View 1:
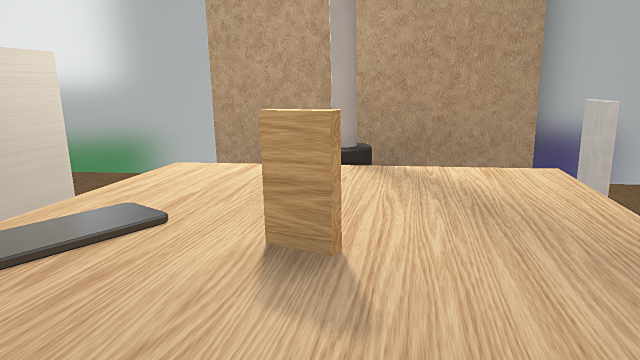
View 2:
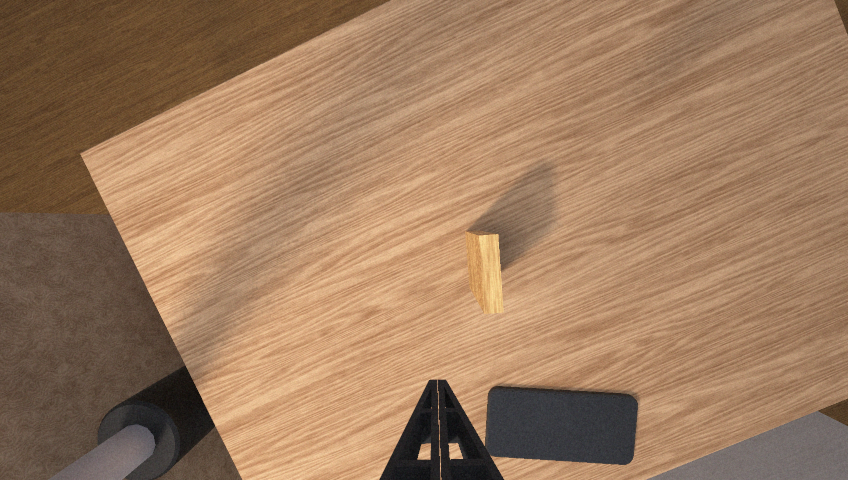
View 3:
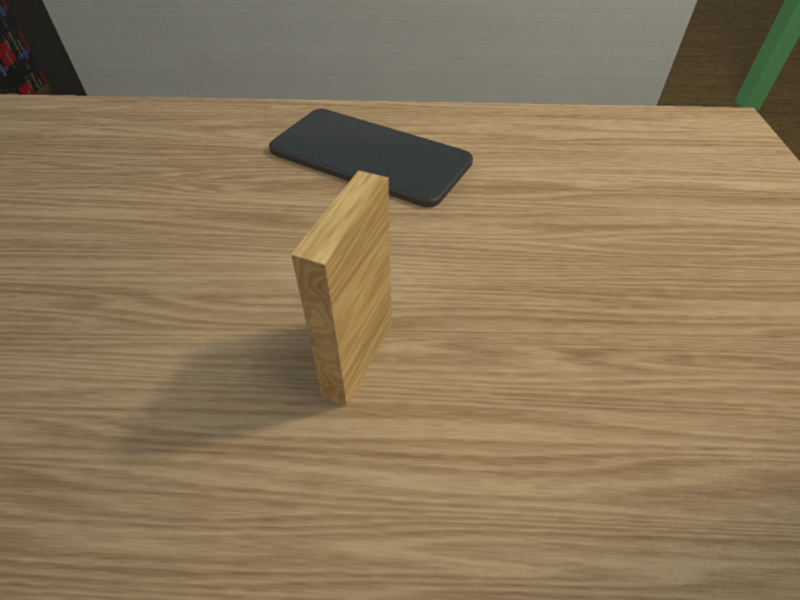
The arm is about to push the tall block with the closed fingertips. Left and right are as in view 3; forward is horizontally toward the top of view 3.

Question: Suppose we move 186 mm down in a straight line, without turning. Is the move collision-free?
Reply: Yes
